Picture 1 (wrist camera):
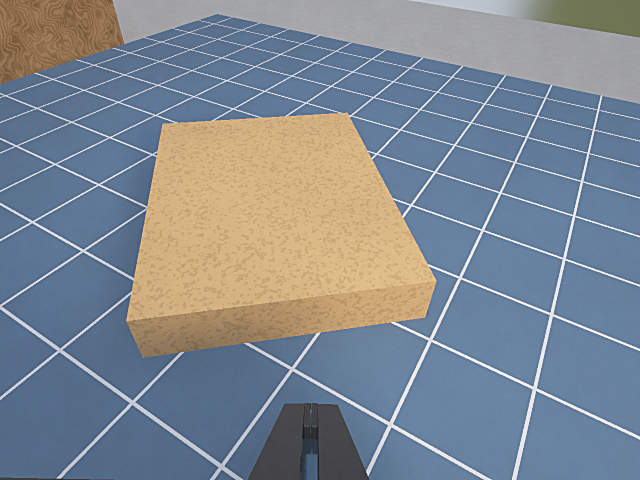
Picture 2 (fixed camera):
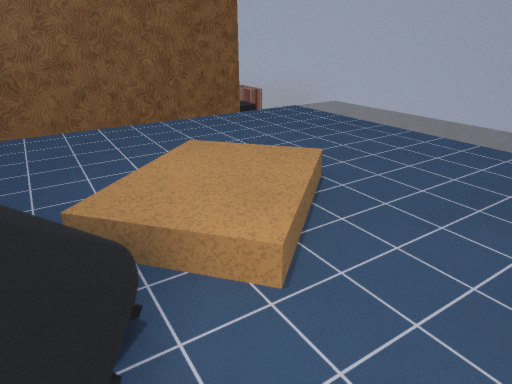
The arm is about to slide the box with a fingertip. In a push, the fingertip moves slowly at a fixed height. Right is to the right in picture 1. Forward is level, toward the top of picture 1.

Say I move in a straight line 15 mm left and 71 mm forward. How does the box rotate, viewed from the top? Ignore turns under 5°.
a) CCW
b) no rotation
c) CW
b

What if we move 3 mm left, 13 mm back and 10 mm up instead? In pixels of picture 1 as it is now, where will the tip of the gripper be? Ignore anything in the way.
[302, 433]
